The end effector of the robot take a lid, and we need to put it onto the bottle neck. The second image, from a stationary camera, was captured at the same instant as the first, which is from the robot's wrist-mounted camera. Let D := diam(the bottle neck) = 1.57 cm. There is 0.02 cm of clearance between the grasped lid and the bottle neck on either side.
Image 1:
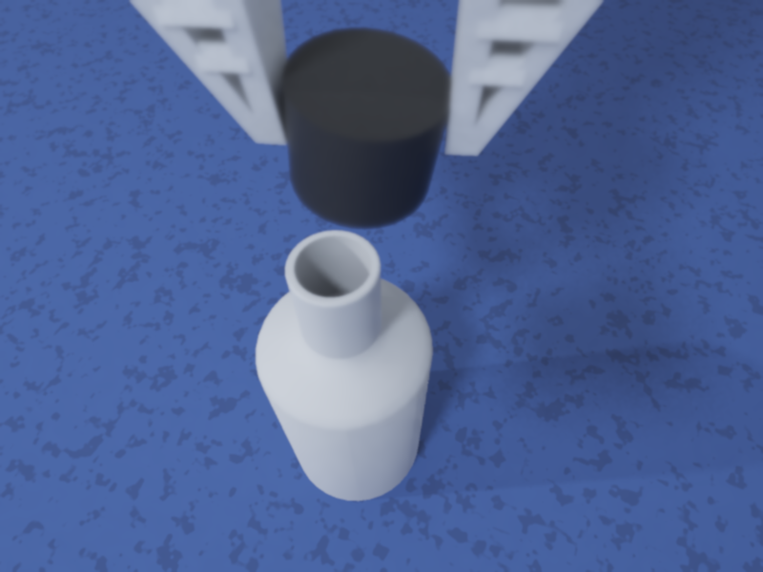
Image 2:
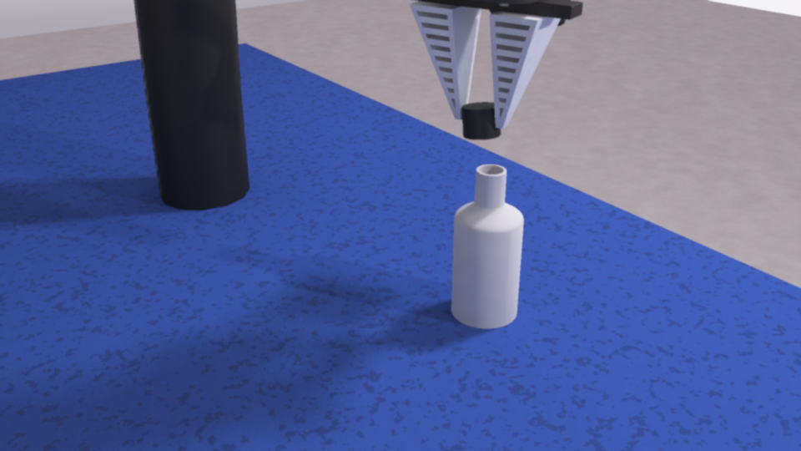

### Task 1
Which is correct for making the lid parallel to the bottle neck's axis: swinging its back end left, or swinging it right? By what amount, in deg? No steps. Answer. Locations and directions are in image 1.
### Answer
6° left
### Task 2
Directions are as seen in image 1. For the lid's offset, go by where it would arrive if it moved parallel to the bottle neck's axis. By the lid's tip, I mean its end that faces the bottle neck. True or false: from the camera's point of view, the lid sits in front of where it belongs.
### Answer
False
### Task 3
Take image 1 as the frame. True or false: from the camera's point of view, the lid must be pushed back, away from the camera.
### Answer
False
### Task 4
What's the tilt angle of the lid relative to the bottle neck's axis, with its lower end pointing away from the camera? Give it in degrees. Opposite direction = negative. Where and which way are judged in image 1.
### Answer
5
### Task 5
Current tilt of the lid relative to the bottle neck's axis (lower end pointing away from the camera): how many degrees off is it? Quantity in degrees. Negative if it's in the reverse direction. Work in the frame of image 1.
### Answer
5
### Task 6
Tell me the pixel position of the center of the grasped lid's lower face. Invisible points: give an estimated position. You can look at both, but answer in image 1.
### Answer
[360, 174]
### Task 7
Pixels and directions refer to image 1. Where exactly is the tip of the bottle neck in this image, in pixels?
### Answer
[332, 265]
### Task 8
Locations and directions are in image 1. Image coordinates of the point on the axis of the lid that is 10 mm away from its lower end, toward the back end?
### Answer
[365, 117]
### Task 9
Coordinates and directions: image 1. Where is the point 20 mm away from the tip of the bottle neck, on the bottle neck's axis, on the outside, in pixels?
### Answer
[319, 175]
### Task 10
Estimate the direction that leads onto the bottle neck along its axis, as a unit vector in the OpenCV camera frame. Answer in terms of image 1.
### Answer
[0.01, 0.57, 0.82]
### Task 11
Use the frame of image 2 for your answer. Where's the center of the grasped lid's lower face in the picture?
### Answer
[481, 135]
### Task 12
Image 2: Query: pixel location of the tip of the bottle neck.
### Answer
[491, 169]
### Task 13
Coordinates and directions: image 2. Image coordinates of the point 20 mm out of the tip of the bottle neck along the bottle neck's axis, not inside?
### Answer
[493, 133]
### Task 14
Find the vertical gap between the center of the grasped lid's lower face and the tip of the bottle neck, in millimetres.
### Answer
18.3
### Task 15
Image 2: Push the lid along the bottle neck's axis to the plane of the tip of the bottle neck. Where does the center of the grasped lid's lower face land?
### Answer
[480, 169]
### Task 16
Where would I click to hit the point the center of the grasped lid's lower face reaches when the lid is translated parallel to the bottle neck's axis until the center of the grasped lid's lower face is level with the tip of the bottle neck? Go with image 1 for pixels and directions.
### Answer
[365, 256]
